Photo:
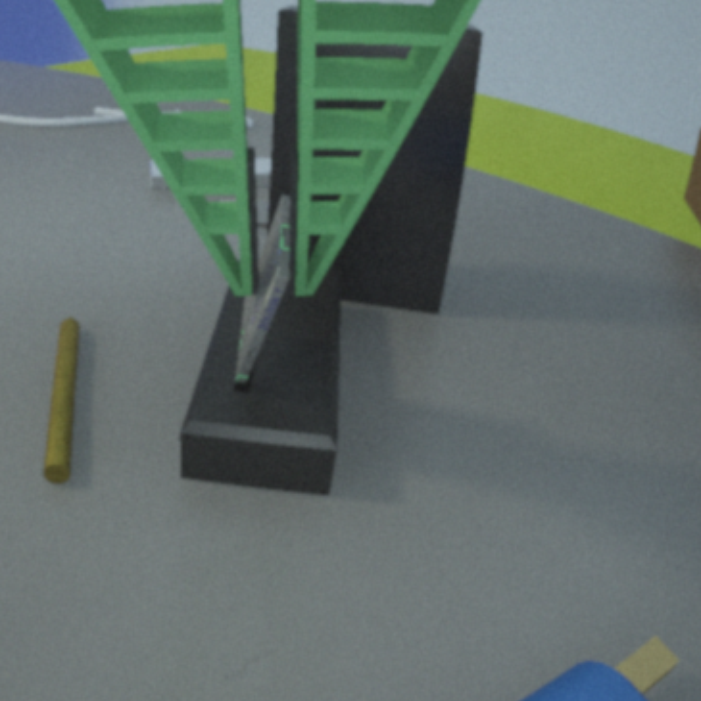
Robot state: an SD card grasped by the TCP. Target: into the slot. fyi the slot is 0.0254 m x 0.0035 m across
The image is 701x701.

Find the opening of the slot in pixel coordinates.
(248, 359)

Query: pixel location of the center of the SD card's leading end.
(244, 339)

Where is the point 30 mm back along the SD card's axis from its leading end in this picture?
(282, 241)

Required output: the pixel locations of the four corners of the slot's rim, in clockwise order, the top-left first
(248, 329), (262, 331), (249, 393), (233, 391)

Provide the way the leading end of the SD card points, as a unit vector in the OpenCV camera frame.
[-0.22, 0.66, 0.72]

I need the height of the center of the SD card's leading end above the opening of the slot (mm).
5.6 mm

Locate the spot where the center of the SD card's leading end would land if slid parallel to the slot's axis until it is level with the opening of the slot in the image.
(243, 360)

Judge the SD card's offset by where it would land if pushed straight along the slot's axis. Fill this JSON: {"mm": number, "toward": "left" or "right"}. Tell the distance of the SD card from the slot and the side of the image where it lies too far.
{"mm": 1.2, "toward": "left"}

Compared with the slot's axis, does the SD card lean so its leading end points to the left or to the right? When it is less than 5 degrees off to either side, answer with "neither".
Left

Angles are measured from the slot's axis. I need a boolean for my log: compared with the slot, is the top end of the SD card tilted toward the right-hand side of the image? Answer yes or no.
yes

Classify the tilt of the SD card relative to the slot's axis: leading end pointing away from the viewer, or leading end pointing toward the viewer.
Away

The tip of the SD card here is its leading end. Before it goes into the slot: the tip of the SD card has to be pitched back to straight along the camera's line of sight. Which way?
Toward the lens

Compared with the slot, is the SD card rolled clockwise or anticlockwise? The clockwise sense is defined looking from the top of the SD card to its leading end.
Anticlockwise

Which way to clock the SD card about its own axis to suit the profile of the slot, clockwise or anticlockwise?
Clockwise
